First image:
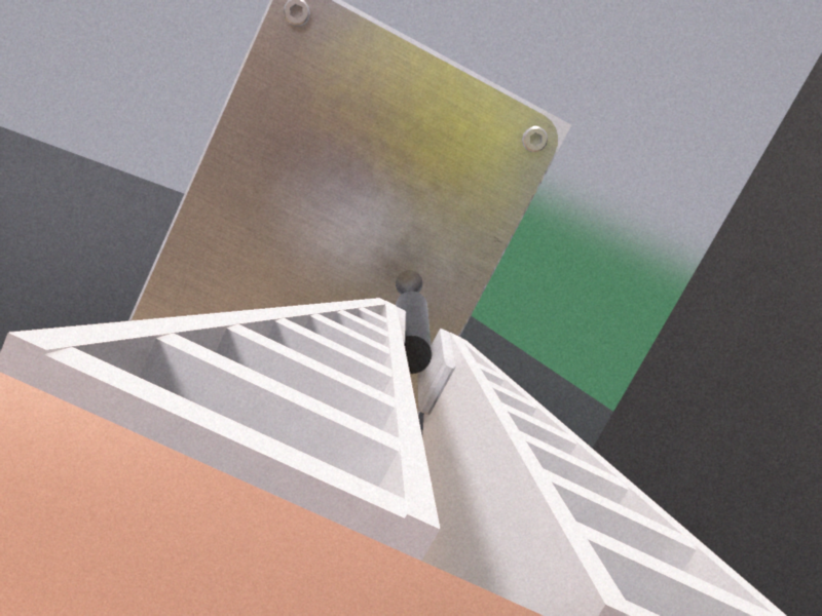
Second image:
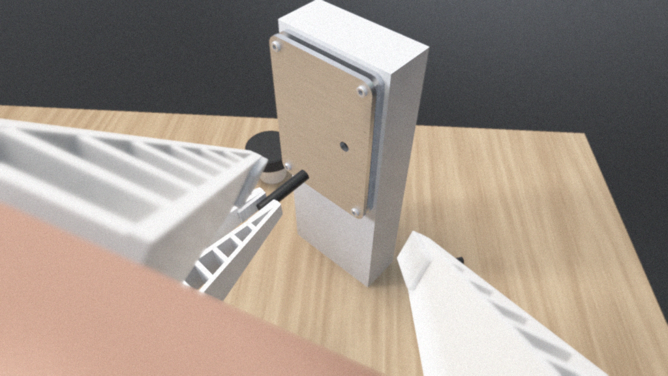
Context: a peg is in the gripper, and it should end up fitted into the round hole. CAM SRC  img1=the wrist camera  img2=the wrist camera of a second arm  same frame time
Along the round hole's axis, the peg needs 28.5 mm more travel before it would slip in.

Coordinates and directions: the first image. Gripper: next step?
Tilt the peg's back end 2.9° to the right and 2.2° toward the top of the picture, pivoting on its tip. Move the peg 0.9 mm to the right and 0.6 mm toward the bottom of the picture. Then push it straight in.
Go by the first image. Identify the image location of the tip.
[411, 306]
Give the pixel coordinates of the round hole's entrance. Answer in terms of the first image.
[409, 283]
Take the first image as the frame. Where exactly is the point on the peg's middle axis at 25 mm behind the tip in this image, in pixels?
[411, 346]
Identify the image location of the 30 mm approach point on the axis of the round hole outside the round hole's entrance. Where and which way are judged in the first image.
[417, 311]
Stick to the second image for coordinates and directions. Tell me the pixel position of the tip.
[305, 174]
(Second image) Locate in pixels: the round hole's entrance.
[344, 146]
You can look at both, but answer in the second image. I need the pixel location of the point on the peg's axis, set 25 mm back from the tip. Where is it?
[267, 203]
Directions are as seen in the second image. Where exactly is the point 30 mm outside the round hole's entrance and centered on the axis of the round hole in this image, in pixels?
[304, 177]
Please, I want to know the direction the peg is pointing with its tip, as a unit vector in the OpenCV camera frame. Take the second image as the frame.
[0.69, -0.57, 0.45]
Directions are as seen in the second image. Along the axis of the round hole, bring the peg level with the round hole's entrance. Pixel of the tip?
[342, 145]
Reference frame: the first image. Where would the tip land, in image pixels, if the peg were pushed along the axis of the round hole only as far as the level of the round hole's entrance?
[405, 280]
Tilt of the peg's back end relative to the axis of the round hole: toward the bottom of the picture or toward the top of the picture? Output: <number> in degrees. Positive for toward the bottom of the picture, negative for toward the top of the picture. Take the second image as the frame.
0.5
